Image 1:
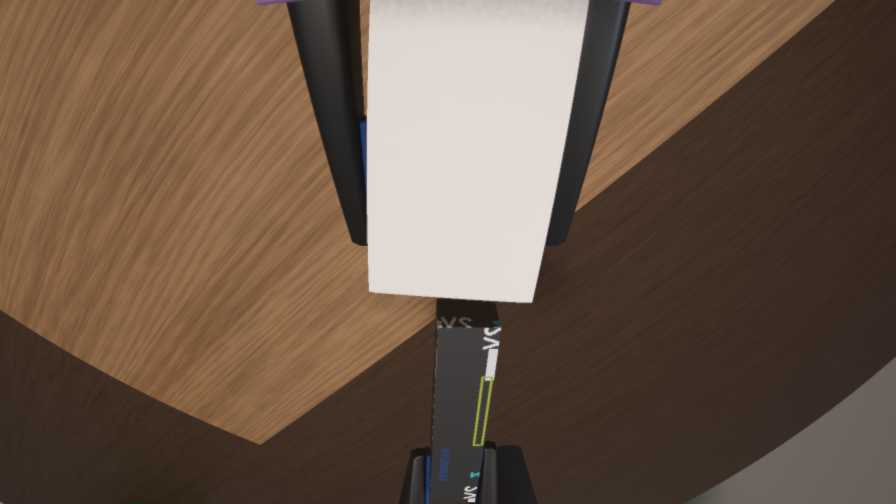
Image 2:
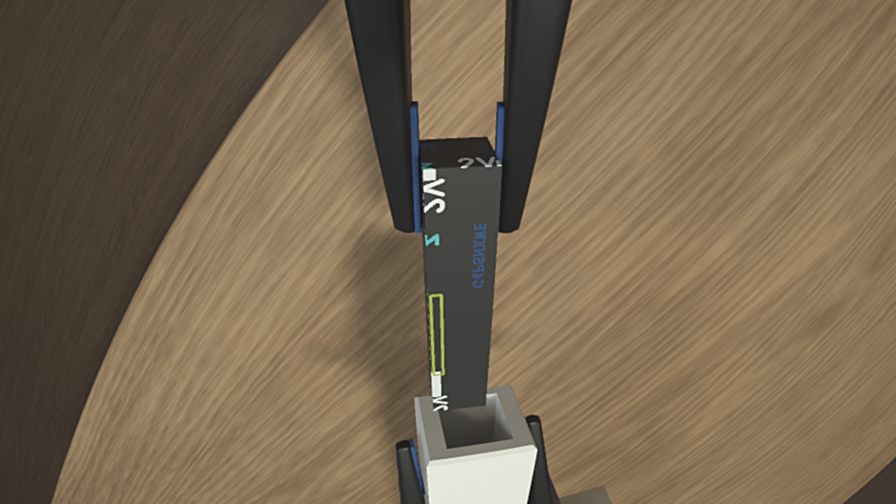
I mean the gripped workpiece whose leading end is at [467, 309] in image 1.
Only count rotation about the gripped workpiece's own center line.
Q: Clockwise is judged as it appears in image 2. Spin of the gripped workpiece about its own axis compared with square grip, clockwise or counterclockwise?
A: Counterclockwise

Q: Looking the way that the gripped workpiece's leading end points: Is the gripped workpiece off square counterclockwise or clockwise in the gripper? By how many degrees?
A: Counterclockwise, 8°
